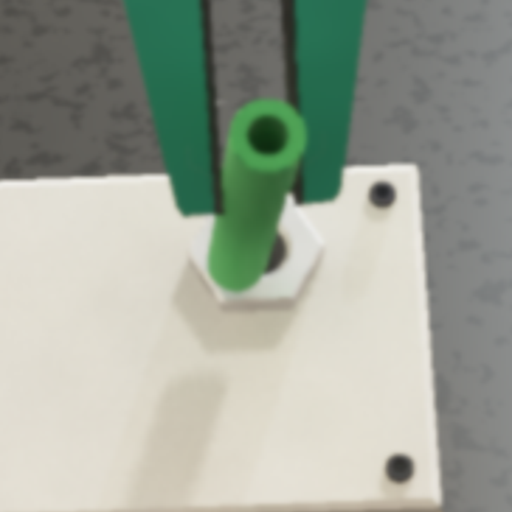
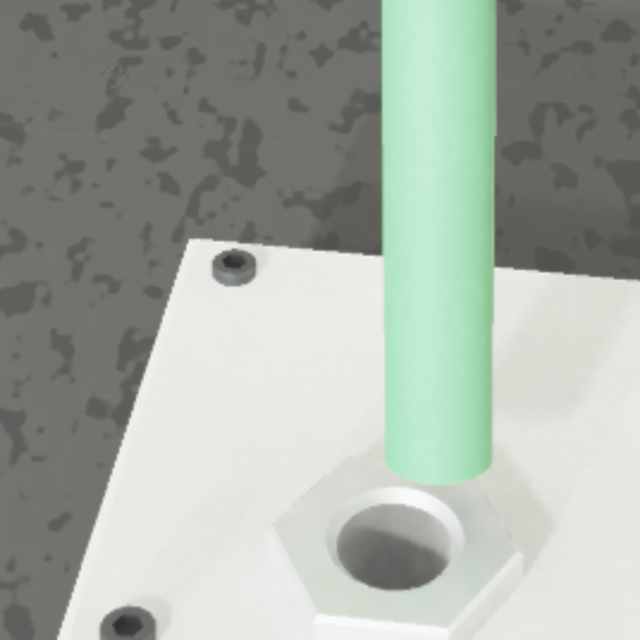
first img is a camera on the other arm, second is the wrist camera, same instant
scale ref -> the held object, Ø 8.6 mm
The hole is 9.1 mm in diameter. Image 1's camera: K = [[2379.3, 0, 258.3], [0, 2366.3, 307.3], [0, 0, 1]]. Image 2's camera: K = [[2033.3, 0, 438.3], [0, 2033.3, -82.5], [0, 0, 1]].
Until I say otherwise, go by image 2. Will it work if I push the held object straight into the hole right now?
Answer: Not yet. Swing the held object's rear end 3° to the right and 16° toward the viewer, pivoting on its tip. Shift the held object 3.1 mm to the left and 4.5 mm toward the viewer. Then guide it straight in.
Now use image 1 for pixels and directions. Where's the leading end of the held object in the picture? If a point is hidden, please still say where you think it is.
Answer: (236, 262)
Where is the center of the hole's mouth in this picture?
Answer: (255, 246)
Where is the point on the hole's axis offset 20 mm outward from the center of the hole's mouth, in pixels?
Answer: (251, 181)
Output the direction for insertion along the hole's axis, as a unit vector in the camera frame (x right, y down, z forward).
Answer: [0.02, 0.43, 0.90]
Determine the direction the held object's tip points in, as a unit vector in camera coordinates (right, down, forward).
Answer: [-0.06, 0.17, 0.98]
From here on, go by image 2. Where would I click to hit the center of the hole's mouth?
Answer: (395, 537)
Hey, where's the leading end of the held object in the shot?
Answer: (438, 457)
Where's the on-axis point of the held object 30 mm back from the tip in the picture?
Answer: (438, 96)
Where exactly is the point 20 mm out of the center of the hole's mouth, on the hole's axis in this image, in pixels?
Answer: (404, 340)
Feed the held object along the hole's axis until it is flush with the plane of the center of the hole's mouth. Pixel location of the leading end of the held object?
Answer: (436, 498)
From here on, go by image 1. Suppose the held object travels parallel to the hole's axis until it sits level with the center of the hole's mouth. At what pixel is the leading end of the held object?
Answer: (236, 276)
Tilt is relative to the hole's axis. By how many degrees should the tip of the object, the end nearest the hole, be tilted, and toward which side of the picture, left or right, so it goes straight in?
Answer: 4° to the right
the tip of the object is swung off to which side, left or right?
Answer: left
